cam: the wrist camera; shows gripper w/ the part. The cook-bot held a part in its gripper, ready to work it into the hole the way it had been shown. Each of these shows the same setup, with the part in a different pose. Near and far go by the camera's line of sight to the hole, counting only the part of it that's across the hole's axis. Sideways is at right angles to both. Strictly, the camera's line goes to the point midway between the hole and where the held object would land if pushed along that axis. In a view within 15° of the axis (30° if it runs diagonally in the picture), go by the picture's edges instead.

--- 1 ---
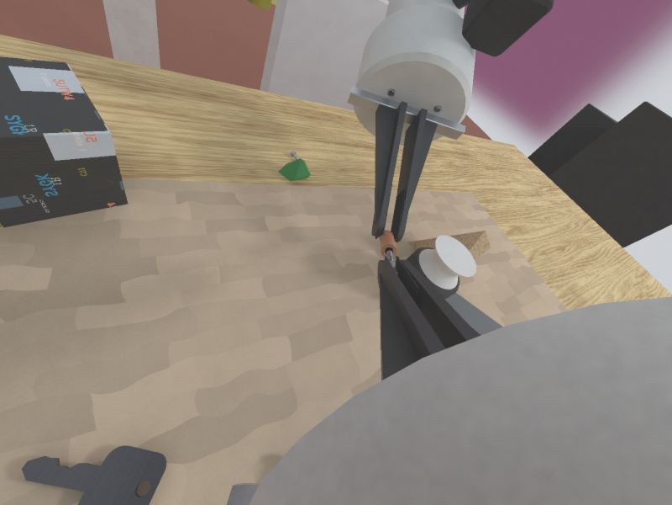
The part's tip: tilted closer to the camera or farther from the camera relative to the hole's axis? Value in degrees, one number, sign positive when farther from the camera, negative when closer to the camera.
0.0
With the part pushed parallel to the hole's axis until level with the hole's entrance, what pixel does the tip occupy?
x=389, y=251
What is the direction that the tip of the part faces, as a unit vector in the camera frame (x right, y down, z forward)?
[0.11, -0.40, 0.91]
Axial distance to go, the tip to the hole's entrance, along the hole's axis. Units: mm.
1.8 mm

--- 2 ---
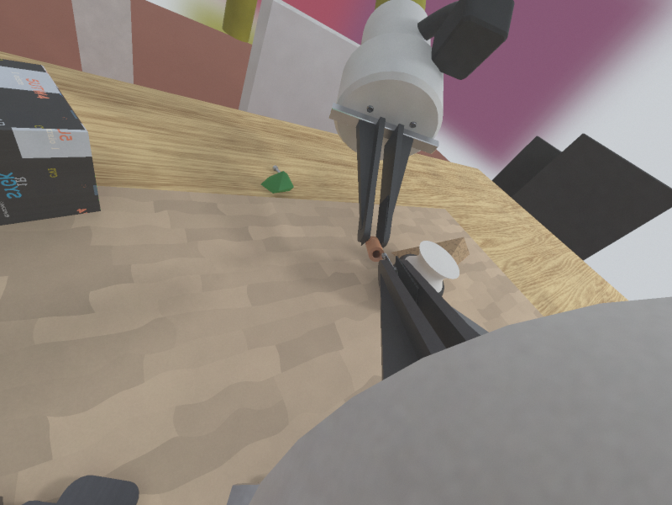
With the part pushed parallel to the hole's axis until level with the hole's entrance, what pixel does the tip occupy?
x=383, y=254
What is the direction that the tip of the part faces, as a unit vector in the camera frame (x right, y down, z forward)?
[-0.02, -0.32, 0.95]
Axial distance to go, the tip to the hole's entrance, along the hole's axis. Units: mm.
1.8 mm

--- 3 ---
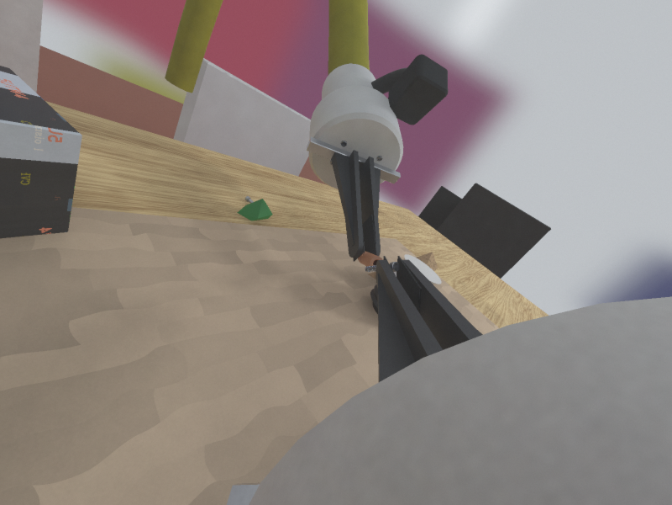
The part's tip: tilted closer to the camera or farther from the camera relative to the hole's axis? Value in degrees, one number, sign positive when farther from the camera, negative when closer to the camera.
-6.3
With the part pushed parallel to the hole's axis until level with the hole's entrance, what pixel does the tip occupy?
x=361, y=265
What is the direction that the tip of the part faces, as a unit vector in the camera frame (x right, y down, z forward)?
[-0.45, 0.12, 0.88]
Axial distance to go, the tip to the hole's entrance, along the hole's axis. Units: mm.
9.2 mm

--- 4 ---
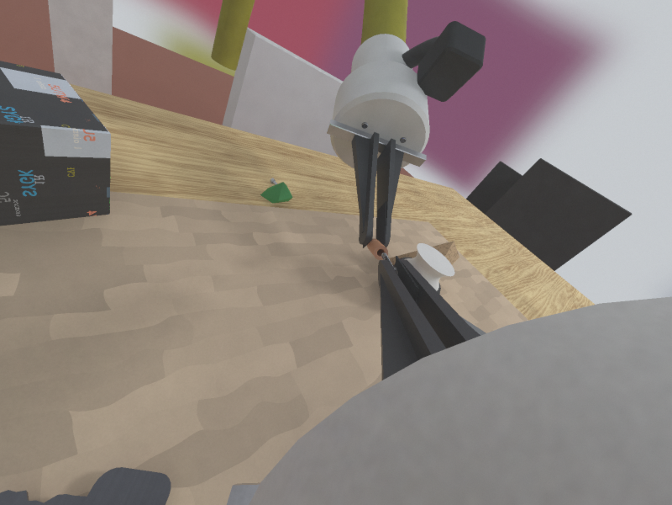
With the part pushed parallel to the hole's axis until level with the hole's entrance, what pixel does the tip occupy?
x=379, y=250
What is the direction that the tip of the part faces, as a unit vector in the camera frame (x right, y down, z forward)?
[-0.02, -0.32, 0.95]
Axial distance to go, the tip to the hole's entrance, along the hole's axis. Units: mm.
10.9 mm

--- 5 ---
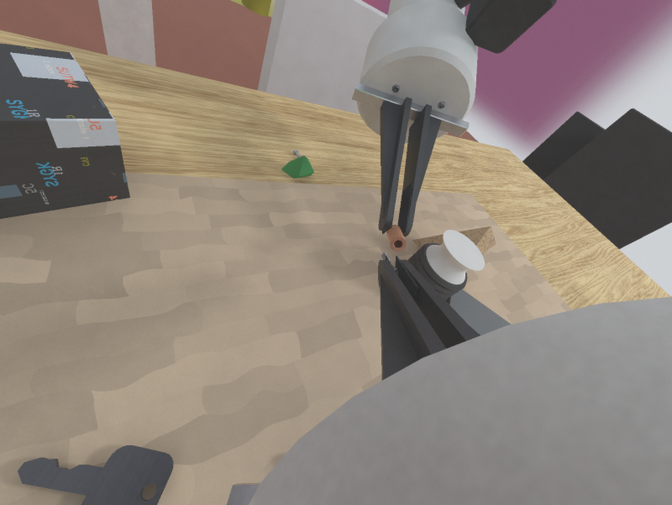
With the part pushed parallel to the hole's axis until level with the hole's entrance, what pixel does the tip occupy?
x=383, y=254
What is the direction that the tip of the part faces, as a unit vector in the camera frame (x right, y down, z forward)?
[-0.02, -0.32, 0.95]
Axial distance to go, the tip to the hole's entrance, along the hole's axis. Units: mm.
1.6 mm
